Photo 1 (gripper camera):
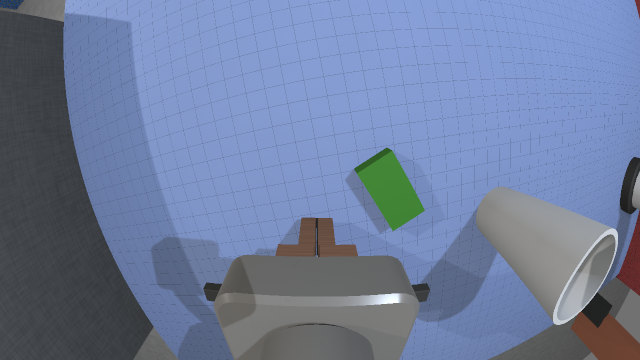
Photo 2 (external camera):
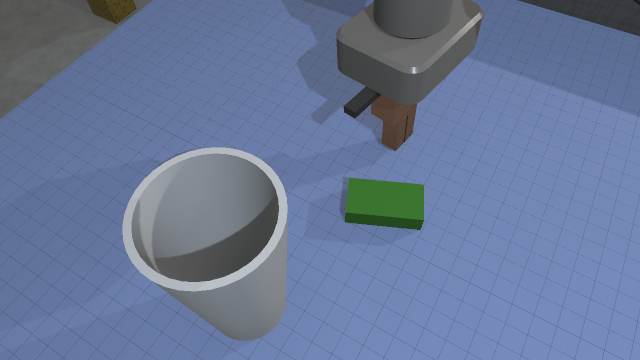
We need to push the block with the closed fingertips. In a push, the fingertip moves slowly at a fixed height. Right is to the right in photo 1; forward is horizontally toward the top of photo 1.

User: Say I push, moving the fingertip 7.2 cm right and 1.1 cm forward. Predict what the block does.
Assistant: It slides, and turns counterclockwise by about 50° (seen from above).
